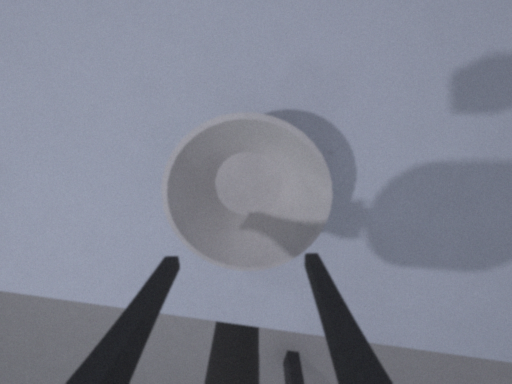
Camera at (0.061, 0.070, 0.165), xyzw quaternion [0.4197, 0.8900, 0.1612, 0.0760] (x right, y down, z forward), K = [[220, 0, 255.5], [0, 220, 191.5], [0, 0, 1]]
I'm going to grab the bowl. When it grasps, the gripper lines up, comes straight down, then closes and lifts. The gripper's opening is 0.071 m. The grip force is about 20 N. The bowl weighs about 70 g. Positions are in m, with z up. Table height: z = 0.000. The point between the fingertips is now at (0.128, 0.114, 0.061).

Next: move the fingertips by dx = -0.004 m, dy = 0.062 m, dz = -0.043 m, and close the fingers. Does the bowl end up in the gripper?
No

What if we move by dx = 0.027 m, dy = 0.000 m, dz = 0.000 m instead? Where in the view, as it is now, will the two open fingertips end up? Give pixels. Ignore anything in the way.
(154, 290) and (272, 287)

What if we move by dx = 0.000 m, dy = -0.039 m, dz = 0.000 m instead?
(116, 222) and (250, 219)

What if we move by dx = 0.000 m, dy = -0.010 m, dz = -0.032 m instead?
(181, 223) and (284, 221)

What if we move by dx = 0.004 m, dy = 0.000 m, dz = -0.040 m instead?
(194, 229) and (290, 227)

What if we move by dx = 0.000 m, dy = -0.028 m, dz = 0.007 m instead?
(128, 240) and (267, 237)

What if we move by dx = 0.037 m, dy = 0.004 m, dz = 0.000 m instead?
(152, 302) and (267, 300)

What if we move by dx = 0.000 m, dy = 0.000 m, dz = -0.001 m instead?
(179, 260) and (304, 257)

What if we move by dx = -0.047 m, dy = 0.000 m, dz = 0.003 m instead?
(228, 205) and (371, 202)
